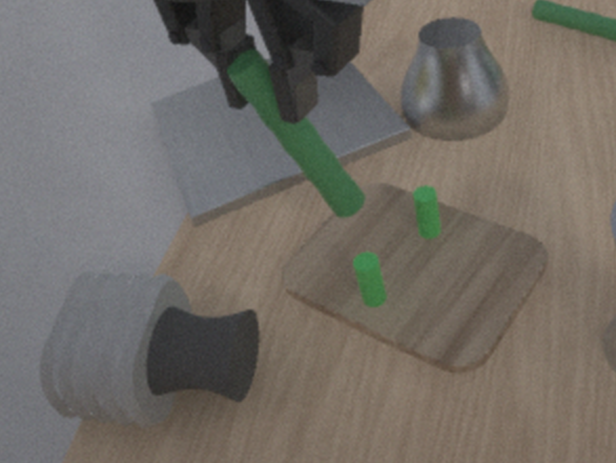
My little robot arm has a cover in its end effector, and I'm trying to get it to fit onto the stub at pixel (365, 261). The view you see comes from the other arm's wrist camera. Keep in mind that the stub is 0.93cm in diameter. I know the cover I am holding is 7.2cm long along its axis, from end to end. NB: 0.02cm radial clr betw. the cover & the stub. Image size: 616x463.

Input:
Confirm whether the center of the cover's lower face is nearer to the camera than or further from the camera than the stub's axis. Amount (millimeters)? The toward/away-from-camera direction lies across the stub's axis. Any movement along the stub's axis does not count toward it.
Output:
further, 24.6 mm

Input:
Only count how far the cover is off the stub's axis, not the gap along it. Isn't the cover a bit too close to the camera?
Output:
No

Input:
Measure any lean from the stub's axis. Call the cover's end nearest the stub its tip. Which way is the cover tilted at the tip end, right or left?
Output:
Right

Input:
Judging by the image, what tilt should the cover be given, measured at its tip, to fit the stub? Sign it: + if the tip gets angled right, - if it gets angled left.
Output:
-19°
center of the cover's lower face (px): (349, 204)
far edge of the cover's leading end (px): (347, 193)
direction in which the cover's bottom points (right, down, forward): [0.37, 0.65, 0.66]
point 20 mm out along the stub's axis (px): (356, 221)
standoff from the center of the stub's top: 6.2 mm
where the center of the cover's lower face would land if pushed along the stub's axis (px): (352, 216)
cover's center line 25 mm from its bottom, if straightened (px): (338, 153)
